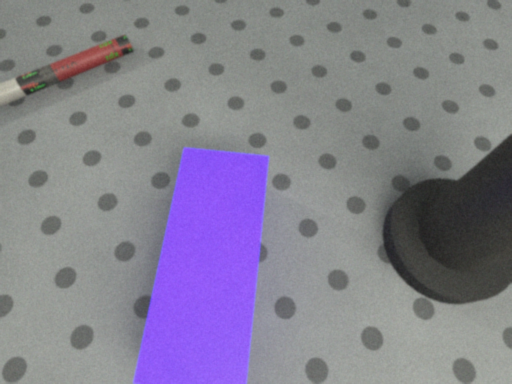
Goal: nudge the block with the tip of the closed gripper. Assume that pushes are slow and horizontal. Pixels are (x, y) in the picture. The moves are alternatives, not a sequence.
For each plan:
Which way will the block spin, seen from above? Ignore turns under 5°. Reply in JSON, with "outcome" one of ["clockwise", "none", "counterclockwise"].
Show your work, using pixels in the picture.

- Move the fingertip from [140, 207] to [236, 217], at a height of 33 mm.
Center of mass: [213, 263]
Looking along the push, its line passes 30 mm left of the center of mass.
Pushing on the left turns it clockwise.
Answer: {"outcome": "clockwise"}

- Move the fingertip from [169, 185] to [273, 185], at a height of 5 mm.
Center of mass: [213, 263]
Looking along the push, its line passes 65 mm left of the center of mass.
Pushing on the left turns it clockwise.
Answer: {"outcome": "clockwise"}

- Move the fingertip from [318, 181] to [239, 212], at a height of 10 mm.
Center of mass: [213, 263]
Looking along the push, its line passes 32 mm right of the center of mass.
Pushing on the right turns it counterclockwise.
Answer: {"outcome": "counterclockwise"}

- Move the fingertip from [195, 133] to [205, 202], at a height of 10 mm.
Center of mass: [213, 263]
The line of the push goes through the center of mass.
That leaves almost no lever to turn it.
Answer: {"outcome": "none"}

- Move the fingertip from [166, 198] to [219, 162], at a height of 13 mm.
Center of mass: [213, 263]
Looking along the push, its line passes 63 mm left of the center of mass.
Pushing on the left turns it clockwise.
Answer: {"outcome": "clockwise"}

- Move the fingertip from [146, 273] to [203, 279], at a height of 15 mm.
Center of mass: [213, 263]
Looking along the push, its line passes 10 mm right of the center of mass.
Pushing on the right turns it counterclockwise.
Answer: {"outcome": "counterclockwise"}
